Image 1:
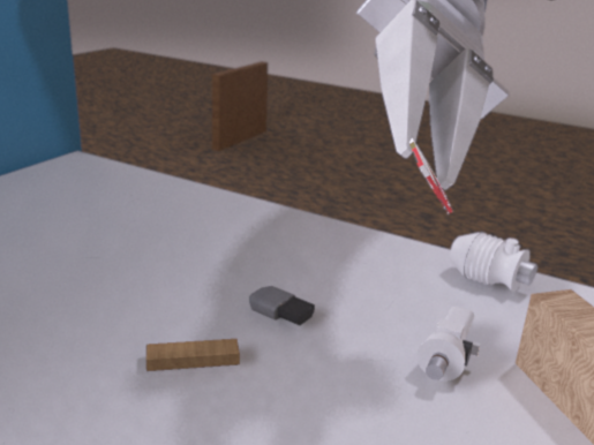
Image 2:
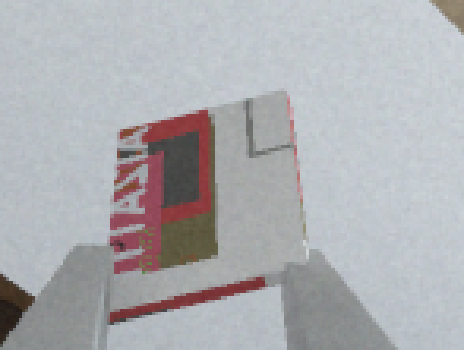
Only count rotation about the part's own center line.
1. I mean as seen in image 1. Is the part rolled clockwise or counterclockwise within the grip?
clockwise

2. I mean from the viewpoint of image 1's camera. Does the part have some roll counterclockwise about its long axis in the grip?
no

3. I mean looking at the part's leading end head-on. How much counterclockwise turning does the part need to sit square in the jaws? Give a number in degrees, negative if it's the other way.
+18
